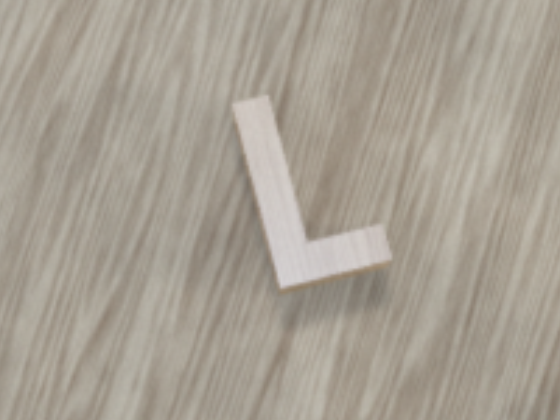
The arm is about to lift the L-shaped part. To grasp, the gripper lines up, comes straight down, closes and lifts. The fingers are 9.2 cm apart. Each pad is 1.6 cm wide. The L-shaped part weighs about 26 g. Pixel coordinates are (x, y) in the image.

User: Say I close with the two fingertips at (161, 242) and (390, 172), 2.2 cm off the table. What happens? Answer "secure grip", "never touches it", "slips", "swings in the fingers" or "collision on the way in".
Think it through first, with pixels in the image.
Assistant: Way in: clear.
The fingers overlap it by 0.7 cm from their tips.
Width at the pads: 1.4 cm
Once gripped, the pads press on it head-on.
Weight: about 26 g
Center of mass: (294, 213), 0.7 cm horizontally from the middle of where it's gripped
The pads can hold that.
Answer: secure grip
